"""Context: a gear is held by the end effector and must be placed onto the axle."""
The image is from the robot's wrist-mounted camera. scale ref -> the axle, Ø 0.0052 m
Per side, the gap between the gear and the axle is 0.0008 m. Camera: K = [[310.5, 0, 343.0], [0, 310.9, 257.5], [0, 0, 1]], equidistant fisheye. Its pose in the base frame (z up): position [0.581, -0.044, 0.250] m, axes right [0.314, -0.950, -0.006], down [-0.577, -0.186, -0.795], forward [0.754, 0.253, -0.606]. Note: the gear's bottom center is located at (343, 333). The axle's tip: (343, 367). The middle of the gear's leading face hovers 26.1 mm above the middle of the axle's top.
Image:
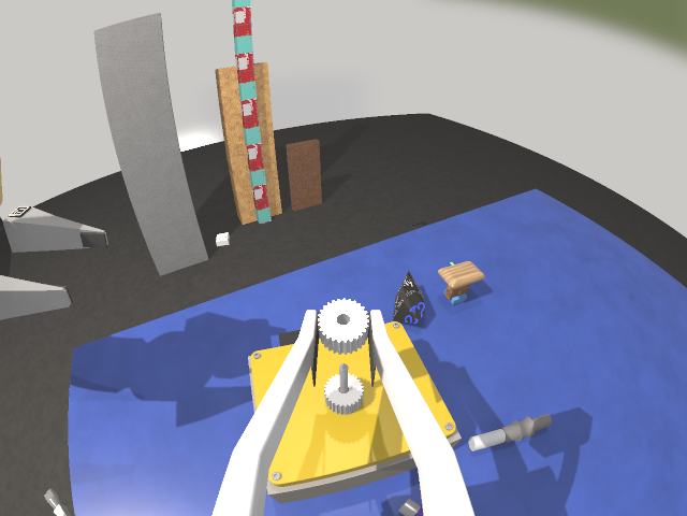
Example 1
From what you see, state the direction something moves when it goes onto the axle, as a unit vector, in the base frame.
[0.00, 0.00, -1.00]
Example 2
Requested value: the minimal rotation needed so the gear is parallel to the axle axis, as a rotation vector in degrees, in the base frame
[-2, 8, 0]
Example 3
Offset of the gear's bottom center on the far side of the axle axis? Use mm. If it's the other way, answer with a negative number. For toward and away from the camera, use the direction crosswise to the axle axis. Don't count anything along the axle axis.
+4.8
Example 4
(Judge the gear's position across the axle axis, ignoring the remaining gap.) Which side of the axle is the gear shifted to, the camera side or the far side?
The far side, 4.8 mm.
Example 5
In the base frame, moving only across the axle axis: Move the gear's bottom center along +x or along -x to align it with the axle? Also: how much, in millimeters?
-x, 4.6 mm
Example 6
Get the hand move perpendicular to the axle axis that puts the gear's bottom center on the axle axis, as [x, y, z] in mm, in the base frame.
[-4.6, -1.4, 0.0]
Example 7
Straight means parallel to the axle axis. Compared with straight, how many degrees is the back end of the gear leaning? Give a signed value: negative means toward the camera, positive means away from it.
-8.7°
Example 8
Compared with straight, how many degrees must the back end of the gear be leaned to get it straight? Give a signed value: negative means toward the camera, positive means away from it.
+8.7°
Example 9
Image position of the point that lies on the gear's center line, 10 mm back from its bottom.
(343, 323)
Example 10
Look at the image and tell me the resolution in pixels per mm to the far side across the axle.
1.4
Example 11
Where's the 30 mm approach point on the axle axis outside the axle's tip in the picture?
(343, 335)
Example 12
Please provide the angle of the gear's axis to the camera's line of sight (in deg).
30.1°
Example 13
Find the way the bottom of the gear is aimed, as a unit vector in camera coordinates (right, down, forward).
[0.01, 0.69, 0.72]
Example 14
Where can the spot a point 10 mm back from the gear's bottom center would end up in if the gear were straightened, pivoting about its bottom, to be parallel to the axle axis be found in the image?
(343, 320)
